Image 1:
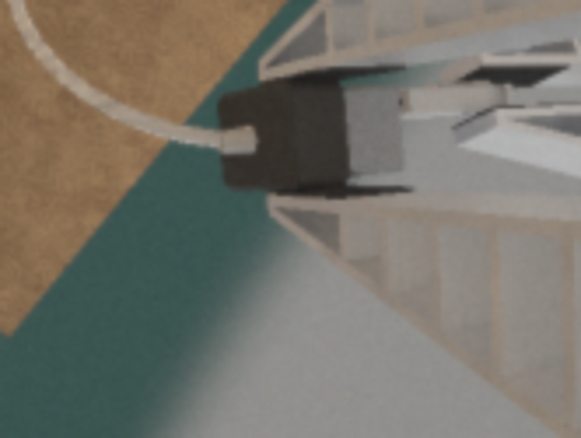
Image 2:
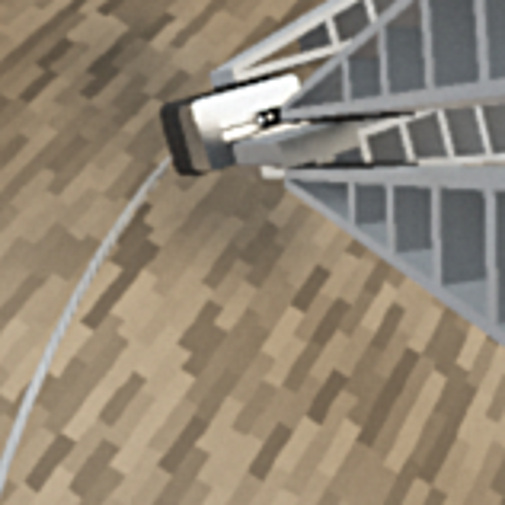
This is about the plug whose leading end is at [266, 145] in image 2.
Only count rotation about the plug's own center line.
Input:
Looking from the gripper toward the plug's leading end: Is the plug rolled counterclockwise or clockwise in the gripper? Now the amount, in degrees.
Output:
13° counterclockwise
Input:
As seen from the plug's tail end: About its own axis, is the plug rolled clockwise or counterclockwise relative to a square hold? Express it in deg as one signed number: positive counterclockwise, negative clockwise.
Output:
13
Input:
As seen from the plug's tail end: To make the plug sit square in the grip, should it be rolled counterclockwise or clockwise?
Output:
clockwise
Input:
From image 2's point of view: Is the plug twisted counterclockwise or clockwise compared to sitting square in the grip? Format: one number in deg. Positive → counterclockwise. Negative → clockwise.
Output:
13
